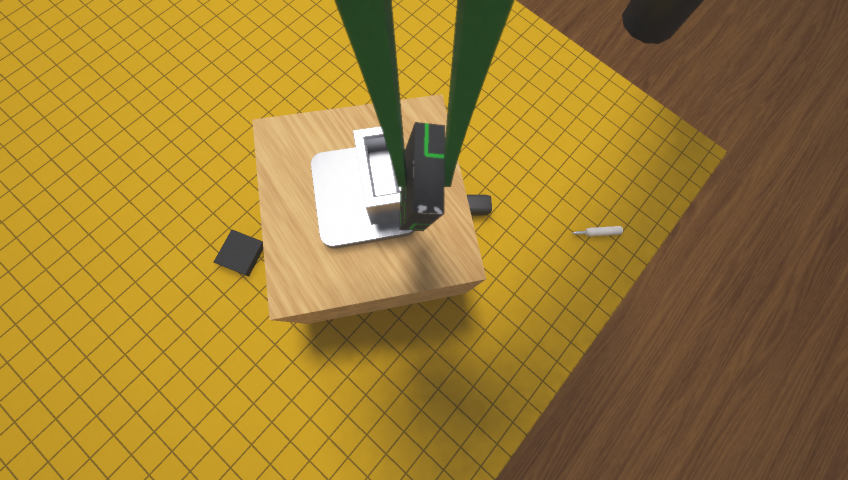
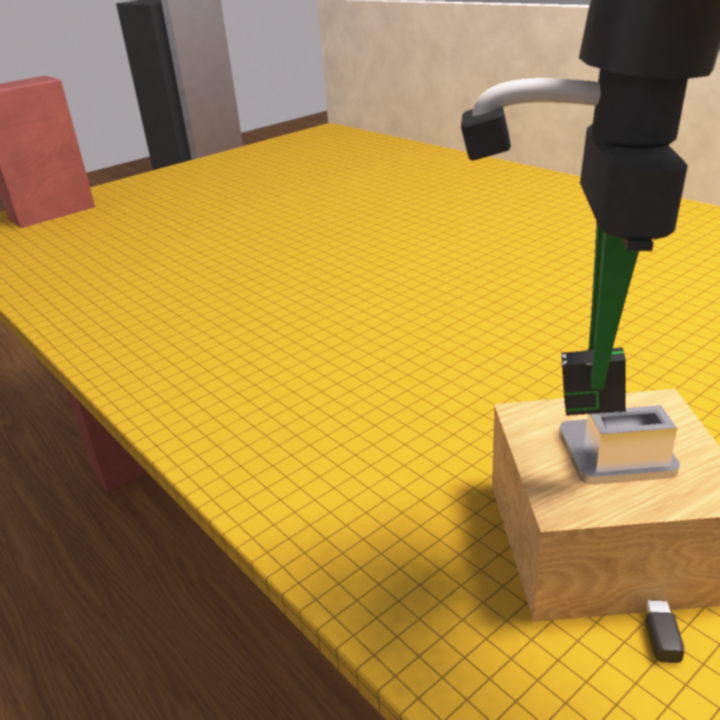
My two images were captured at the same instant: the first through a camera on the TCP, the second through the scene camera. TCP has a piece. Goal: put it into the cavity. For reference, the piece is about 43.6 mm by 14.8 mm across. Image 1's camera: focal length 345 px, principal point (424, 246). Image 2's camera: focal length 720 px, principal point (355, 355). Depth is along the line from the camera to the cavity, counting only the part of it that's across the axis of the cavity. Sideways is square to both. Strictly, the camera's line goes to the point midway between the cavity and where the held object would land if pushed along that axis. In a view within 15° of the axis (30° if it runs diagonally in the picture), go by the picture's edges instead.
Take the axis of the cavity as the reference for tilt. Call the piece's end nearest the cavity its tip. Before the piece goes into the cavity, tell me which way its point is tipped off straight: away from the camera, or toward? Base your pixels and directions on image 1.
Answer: Away
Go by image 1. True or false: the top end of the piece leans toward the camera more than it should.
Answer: True
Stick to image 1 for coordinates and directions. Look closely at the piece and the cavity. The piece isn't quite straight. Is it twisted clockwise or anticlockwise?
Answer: clockwise
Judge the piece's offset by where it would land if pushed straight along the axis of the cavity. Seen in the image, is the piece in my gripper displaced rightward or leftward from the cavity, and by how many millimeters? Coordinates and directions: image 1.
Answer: Rightward, 18.8 mm
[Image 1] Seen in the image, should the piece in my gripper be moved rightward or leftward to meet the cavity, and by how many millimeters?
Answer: Leftward, 18.8 mm
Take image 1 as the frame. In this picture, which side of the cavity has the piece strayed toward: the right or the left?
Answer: It has strayed toward the right.
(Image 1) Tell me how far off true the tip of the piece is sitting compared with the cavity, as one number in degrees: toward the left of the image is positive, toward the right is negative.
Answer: 8°
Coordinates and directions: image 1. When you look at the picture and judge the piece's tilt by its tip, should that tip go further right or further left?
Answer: The tip should go further right.
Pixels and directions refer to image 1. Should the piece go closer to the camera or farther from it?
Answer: Farther
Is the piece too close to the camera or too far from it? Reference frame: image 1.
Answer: Too close
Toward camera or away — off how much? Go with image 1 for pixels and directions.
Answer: 35.7 mm toward the camera.
